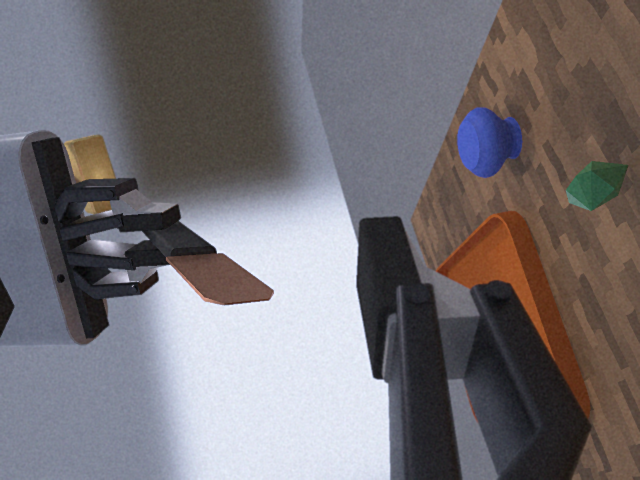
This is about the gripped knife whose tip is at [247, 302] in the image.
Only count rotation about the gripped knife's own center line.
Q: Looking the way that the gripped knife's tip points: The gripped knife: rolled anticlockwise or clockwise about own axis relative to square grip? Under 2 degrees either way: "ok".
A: Anticlockwise
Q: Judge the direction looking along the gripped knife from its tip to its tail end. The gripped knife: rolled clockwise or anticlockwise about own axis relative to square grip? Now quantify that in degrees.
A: Clockwise, 11 degrees
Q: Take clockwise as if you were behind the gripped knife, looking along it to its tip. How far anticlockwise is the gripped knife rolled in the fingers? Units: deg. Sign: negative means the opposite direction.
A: 11
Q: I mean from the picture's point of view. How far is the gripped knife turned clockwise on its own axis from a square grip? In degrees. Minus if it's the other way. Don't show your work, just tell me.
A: 11
